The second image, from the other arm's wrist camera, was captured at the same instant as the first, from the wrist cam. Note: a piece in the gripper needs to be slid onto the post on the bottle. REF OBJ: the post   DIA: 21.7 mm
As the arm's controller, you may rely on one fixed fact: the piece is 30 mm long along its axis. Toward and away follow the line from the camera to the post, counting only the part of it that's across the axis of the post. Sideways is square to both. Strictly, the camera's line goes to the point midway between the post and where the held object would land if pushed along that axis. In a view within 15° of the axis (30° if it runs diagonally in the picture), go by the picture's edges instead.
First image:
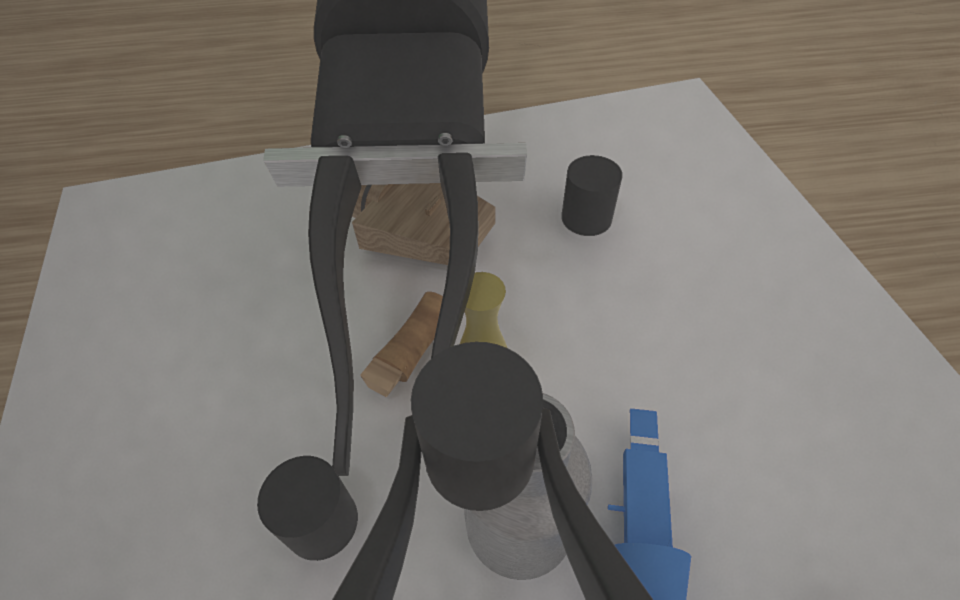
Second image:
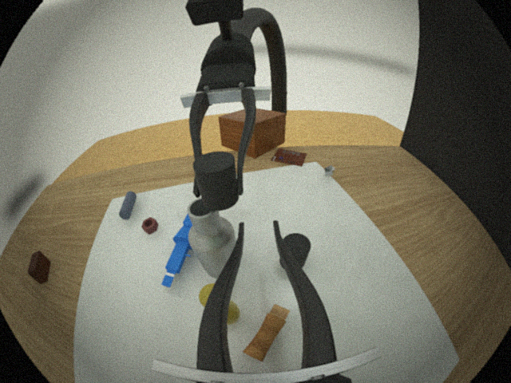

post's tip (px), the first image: (531, 429)
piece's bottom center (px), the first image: (479, 455)
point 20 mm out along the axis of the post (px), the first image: (536, 390)
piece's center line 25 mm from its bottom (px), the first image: (477, 408)
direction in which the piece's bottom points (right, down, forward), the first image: [0.02, 0.60, 0.80]
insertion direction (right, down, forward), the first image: [0.02, 0.60, 0.80]
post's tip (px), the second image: (201, 206)
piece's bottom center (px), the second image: (220, 198)
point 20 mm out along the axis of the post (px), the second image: (194, 183)
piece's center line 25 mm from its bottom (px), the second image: (214, 167)
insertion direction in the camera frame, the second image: [0.02, 0.79, 0.62]
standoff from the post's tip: 1 mm
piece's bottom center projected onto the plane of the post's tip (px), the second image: (221, 199)
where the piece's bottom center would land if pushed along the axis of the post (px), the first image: (480, 458)
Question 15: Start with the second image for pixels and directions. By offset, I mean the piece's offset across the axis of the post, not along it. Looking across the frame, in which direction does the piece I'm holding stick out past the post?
To the right.
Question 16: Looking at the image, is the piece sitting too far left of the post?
No
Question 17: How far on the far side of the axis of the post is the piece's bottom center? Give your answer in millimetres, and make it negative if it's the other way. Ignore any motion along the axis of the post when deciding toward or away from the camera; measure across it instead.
2
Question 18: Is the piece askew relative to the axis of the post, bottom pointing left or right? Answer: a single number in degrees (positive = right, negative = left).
0
